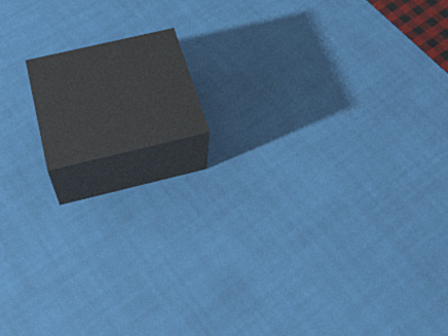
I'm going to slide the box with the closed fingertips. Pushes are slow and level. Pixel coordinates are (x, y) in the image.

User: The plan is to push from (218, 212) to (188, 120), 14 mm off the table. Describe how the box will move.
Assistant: It slides, and turns counterclockwise by about 30° (seen from above).
